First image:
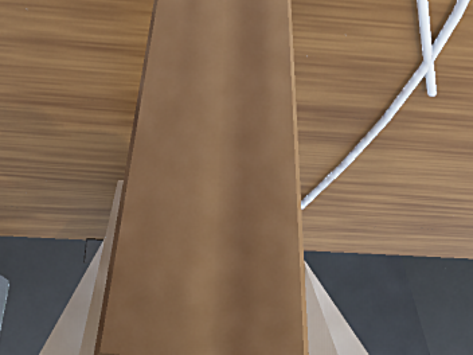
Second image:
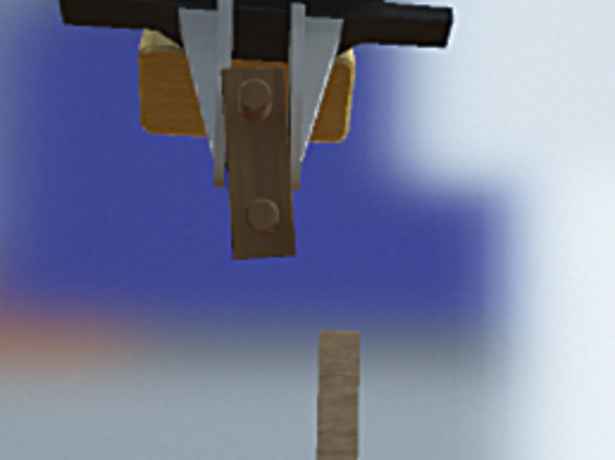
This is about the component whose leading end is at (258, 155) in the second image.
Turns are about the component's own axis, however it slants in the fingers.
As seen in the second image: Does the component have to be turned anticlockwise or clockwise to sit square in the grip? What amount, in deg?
5° clockwise
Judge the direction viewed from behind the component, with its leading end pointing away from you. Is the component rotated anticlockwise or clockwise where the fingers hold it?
Clockwise
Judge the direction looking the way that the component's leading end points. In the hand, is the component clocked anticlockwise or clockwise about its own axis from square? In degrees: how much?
5° clockwise
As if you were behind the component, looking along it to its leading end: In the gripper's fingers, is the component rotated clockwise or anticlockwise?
Clockwise
